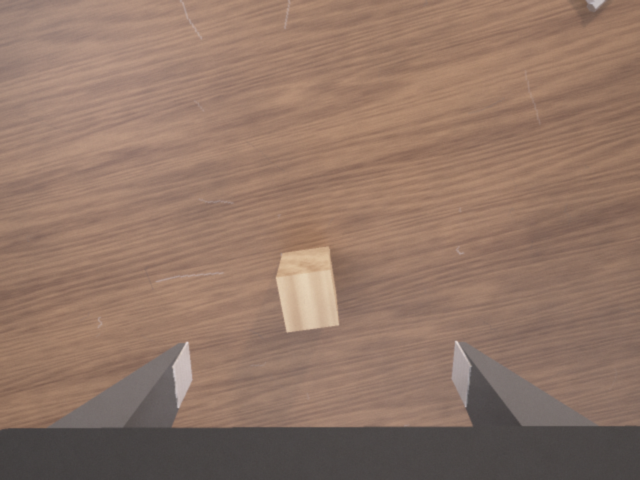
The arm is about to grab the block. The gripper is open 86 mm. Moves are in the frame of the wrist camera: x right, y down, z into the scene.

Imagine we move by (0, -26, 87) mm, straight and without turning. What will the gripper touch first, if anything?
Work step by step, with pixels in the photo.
Path of the gripper's tip: (321, 360) to (321, 264)
Height above the table: 83 mm to -8 mm
After 83 mm, a finger hits the table at (406, 256).
Answer: The table

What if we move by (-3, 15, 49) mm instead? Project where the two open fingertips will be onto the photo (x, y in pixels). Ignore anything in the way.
(216, 364) and (410, 363)

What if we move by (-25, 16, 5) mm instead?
(120, 404) and (373, 403)

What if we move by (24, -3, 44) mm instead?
(277, 324) and (478, 323)

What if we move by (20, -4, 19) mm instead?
(258, 335) and (490, 334)
